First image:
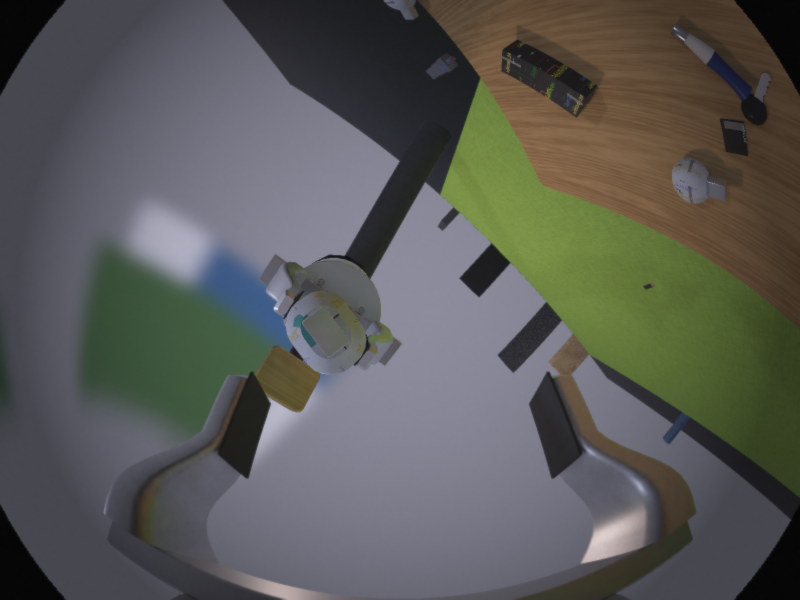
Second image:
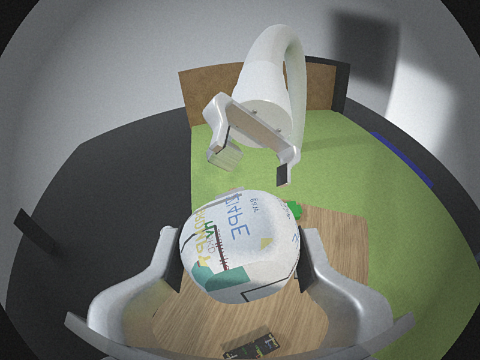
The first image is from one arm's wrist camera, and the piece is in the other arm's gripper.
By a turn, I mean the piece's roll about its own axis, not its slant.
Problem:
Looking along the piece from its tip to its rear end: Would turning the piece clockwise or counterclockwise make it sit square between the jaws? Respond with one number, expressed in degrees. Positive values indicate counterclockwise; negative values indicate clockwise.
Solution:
19

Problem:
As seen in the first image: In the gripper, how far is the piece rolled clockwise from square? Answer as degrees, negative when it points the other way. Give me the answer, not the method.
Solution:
19

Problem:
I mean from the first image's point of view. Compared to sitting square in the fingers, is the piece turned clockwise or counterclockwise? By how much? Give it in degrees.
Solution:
Clockwise, 19 deg

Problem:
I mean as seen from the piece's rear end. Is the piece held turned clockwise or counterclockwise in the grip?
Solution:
Counterclockwise
